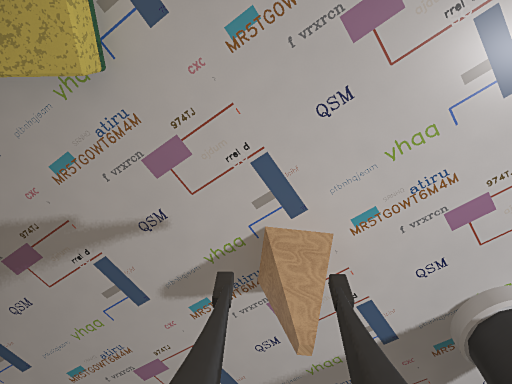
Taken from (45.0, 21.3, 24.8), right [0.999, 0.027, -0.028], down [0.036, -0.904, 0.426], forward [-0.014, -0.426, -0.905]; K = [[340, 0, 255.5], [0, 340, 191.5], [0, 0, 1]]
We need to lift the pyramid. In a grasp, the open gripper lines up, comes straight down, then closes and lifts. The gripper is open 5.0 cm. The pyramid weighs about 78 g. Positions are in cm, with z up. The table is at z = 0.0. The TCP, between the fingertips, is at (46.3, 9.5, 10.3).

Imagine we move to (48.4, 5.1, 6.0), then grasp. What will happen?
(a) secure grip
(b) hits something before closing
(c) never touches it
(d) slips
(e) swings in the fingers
d

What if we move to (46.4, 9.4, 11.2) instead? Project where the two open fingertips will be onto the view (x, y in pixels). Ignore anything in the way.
(235, 290) and (333, 292)
